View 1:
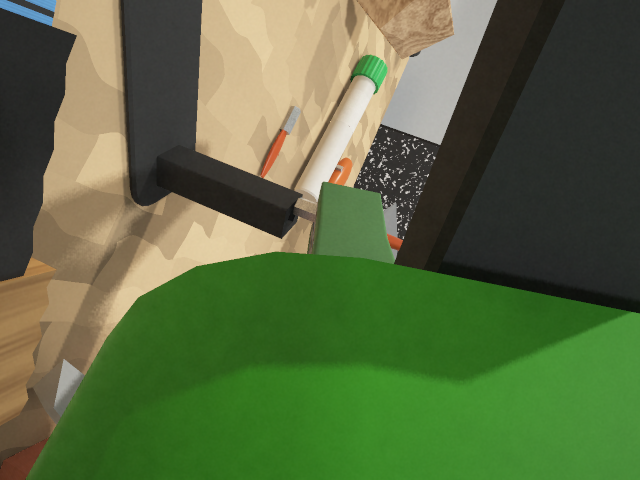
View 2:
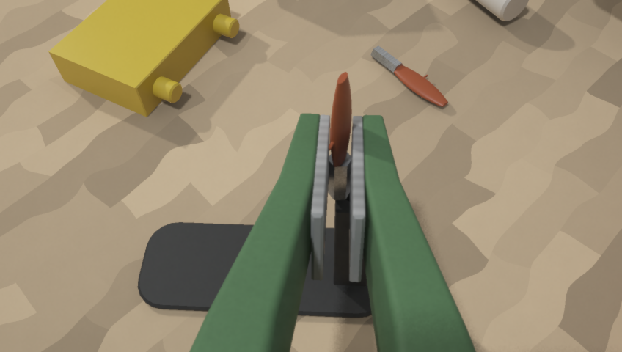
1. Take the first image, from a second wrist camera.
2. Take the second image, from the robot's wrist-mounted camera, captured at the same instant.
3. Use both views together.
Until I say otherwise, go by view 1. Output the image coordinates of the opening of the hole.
[292, 216]
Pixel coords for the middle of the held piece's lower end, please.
[297, 205]
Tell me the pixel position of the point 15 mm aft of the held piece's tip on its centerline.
[351, 226]
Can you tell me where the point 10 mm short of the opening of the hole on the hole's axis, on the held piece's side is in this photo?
[326, 230]
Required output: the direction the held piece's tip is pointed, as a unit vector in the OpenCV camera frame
[-0.92, -0.36, 0.17]
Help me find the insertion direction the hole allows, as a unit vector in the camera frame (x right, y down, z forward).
[-0.90, -0.38, 0.20]
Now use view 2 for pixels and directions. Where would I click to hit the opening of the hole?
[356, 193]
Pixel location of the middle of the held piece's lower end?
[338, 192]
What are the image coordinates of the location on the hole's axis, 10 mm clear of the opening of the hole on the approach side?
[358, 167]
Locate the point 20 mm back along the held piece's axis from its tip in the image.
[340, 133]
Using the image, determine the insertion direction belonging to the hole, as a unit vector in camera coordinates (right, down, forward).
[0.02, 0.57, 0.82]
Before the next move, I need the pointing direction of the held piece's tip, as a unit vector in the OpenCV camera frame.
[0.02, 0.60, 0.80]
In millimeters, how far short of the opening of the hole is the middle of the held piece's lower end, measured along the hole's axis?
0.8 mm
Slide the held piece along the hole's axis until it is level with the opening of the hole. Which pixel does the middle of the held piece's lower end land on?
[338, 194]
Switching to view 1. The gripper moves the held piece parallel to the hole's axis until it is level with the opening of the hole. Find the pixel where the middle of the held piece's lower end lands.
[294, 204]
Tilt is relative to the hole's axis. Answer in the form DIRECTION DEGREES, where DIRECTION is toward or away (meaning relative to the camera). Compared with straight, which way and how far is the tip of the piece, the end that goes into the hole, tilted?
toward 2
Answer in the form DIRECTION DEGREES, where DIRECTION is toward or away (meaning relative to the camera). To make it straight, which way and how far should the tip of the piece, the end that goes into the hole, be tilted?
away 2
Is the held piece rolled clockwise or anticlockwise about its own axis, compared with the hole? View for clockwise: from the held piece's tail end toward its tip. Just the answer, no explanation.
Clockwise
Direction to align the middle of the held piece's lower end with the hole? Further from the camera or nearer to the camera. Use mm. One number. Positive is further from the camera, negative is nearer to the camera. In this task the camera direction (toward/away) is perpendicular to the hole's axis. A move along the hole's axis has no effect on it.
2.5
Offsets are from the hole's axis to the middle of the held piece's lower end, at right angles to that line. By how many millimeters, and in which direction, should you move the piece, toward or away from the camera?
2.5 mm away from the camera
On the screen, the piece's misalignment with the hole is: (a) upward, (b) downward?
(a) upward
